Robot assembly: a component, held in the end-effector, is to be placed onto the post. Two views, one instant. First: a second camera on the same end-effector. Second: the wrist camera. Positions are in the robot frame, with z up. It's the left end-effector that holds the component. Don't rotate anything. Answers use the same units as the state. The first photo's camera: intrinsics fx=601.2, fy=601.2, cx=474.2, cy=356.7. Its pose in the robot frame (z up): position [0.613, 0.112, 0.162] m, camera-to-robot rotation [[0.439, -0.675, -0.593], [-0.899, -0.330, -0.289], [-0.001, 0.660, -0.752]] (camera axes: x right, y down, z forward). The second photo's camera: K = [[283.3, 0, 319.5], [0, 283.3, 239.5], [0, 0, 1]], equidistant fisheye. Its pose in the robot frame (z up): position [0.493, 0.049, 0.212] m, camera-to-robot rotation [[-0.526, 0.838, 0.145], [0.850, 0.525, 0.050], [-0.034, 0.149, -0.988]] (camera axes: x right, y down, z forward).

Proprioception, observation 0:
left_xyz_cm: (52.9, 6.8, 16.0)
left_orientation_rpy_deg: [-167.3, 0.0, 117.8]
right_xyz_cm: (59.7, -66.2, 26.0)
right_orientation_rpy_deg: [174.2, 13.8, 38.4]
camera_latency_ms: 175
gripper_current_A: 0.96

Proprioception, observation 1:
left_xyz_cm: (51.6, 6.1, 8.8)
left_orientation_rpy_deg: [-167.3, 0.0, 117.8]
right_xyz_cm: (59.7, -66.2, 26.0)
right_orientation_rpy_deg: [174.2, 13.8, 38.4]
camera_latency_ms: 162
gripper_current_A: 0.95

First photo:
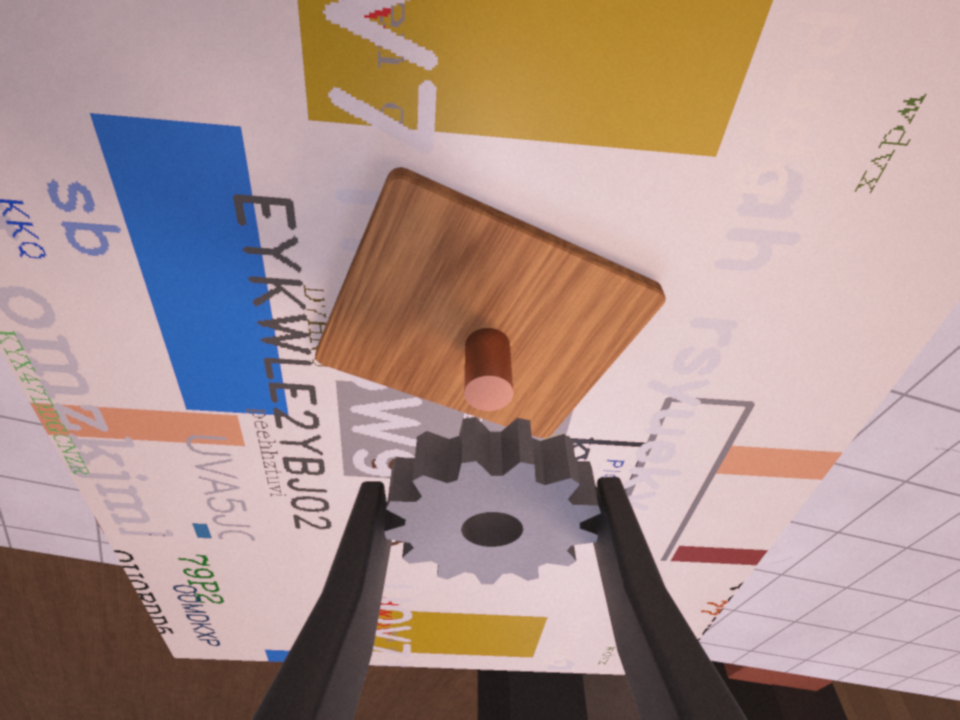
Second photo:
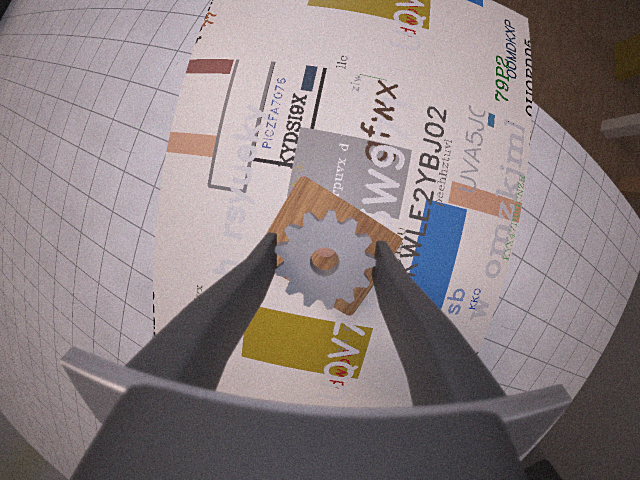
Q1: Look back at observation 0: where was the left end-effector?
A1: (52.9, 6.8, 16.0)
